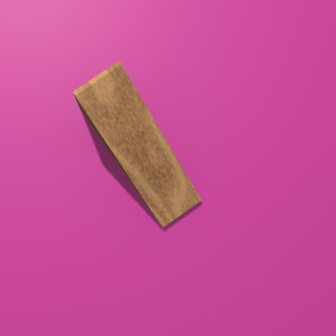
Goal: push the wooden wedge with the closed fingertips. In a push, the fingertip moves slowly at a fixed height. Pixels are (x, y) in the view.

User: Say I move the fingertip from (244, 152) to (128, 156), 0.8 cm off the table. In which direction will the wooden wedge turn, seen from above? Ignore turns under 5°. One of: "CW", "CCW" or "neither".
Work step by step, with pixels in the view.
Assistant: In the view, it goes mostly left.
The center of mass is at (129, 134).
The push's line passes below the center of mass.
Pushing left, below the center of mass, turns it clockwise.
Answer: CW
